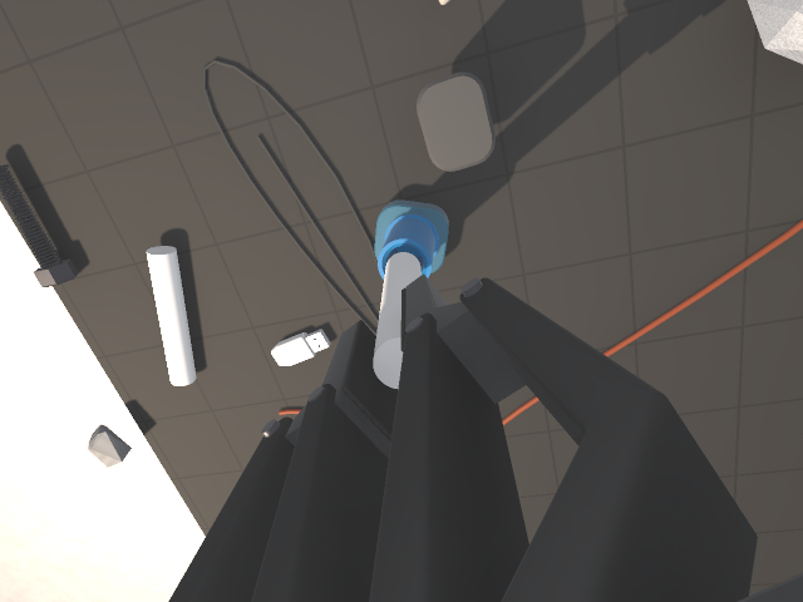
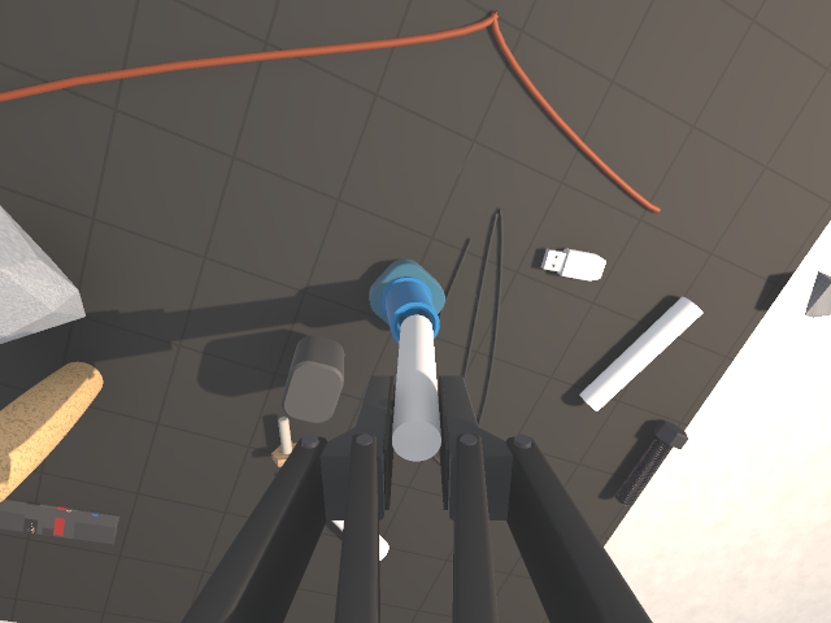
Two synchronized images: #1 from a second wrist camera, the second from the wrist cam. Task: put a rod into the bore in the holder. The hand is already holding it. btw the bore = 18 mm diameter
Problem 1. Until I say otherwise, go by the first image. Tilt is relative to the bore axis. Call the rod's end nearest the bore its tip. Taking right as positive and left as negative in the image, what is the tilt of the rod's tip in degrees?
-4°
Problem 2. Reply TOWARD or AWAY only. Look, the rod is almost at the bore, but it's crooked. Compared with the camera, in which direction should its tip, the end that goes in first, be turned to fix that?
TOWARD
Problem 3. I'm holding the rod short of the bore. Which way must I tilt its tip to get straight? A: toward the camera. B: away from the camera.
A
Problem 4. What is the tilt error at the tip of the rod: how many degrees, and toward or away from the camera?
6° away from the camera
